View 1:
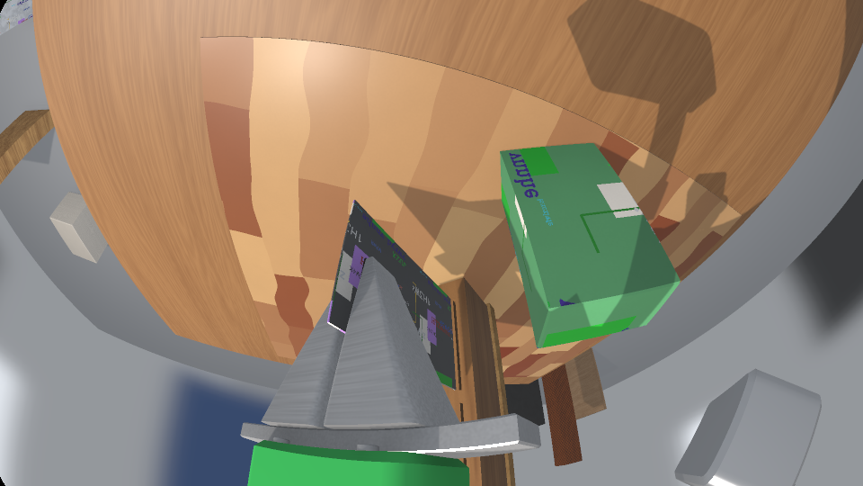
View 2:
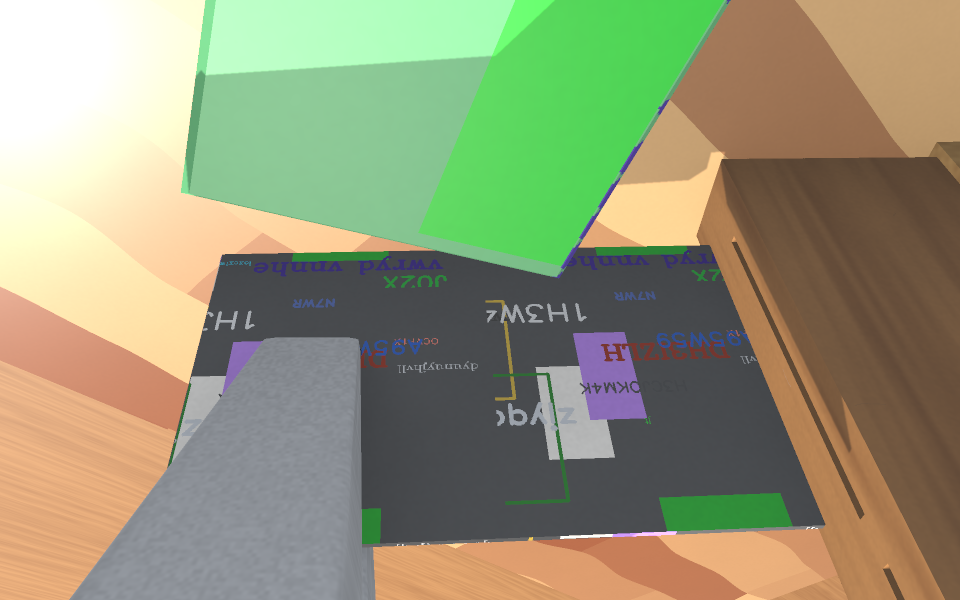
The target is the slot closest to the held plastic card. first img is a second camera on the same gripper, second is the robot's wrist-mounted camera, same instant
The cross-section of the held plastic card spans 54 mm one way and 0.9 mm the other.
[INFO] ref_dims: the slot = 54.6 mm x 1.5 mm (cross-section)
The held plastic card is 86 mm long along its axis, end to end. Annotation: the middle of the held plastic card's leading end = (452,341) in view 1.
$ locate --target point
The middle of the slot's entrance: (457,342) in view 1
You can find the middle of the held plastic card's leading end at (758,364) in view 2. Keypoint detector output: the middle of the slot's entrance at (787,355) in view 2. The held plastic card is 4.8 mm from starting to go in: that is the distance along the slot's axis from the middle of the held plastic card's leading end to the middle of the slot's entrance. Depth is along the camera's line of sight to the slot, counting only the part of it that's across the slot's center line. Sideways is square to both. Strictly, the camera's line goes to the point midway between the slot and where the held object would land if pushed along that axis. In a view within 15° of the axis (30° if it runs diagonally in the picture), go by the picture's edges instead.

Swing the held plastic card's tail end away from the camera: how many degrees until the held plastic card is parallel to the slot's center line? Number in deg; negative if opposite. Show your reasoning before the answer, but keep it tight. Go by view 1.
If it were straight, the held plastic card would be seen about 32° from end-on
It's seen about 33° from end-on
Its tail end leans 33 - 32 = 1° further from the camera, so its tip points nearer to the camera
So: -1
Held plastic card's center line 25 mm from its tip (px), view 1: (429,323)
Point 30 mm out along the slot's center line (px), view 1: (430,321)
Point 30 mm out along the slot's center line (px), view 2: (596,361)
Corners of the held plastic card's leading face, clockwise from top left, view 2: (712,250), (822,515), (820,518), (711,254)
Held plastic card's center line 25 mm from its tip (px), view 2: (598,368)
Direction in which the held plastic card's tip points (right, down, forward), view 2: [1.00, -0.02, 0.06]
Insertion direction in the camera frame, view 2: [1.00, -0.02, 0.07]
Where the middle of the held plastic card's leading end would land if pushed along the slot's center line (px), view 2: (788,363)
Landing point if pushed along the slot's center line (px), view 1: (456,344)
